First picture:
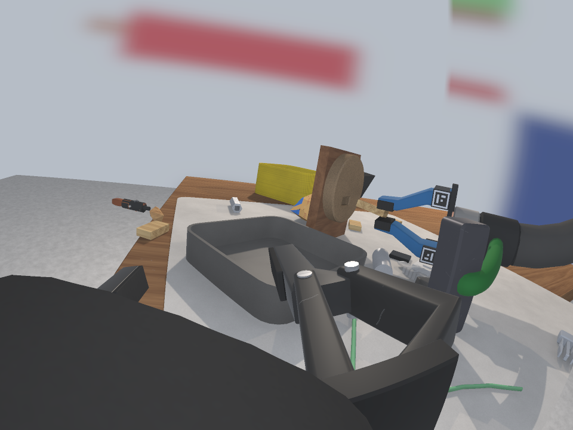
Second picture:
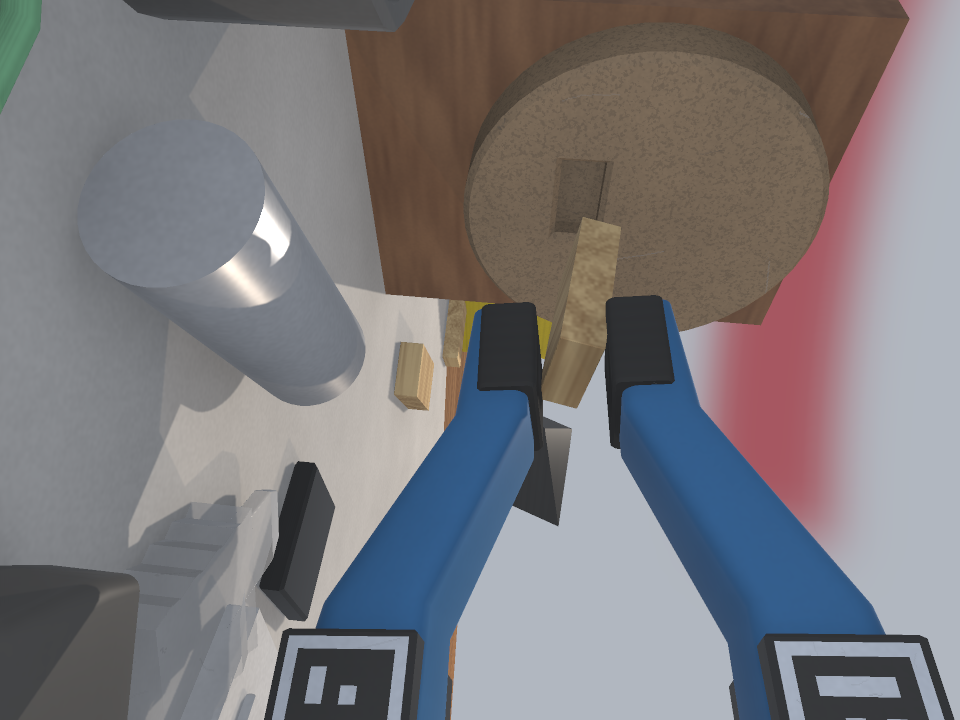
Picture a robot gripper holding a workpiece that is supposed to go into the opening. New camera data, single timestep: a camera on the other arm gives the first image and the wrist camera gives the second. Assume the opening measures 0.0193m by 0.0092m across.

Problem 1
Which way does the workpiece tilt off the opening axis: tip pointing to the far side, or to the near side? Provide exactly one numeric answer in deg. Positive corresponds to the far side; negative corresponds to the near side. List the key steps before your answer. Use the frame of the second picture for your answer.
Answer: If it were straight, the workpiece would be seen about 42° from end-on
It's seen about 41° from end-on
Its tail end leans 42 - 41 = 1° to the near side, so its tip points to the far side
Final answer: 1
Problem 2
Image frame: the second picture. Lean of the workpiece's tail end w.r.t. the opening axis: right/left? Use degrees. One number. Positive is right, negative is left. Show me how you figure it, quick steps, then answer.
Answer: Tip at (589, 255)
30 mm back along its center line: (570, 368)
If it were straight, that would be at (587, 372)
The difference has a component of 17.1 px left
At about 5.83 px/mm, that's 17.1 / 5.83 = 2.9 mm
Its tail end leans asin(2.9 / 30) = 6° that way, so its tip points right
Final answer: -6
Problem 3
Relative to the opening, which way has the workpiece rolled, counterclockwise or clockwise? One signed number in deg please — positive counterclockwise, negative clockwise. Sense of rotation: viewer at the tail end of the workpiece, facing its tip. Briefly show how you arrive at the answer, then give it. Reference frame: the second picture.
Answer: Across its tip, its midline runs from (571, 250) to (607, 259)
Matched to the opening, that would run from (570, 252) to (608, 257)
So it's rolled about 9° clockwise
Final answer: -9
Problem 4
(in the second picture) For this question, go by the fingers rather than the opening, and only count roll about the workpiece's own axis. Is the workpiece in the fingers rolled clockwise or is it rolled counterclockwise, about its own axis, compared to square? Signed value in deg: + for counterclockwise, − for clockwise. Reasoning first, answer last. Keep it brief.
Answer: Across its tip, its midline runs from (571, 250) to (607, 259)
Square in the fingers, that would run from (570, 254) to (608, 255)
So it's rolled about 16° clockwise
Final answer: -16
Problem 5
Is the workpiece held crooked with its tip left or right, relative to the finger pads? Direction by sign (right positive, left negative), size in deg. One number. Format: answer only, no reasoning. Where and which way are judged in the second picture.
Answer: 9
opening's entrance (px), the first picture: (346, 201)
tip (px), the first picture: (359, 203)
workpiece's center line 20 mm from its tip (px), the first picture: (376, 210)
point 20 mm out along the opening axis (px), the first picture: (362, 206)
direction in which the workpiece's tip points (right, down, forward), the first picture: [-0.75, -0.37, 0.55]
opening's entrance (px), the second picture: (579, 202)
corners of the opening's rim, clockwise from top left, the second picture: (561, 163), (607, 166), (594, 238), (554, 235)
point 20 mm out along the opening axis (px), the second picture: (576, 266)
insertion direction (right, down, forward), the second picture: [0.11, -0.78, 0.62]
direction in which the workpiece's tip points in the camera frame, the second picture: [0.21, -0.75, 0.62]
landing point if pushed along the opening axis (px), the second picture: (590, 202)
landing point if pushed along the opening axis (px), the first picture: (346, 199)
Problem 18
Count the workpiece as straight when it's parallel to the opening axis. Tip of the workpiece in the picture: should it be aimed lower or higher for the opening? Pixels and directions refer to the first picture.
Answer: lower
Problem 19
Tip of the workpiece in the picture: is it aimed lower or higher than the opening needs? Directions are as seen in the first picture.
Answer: higher
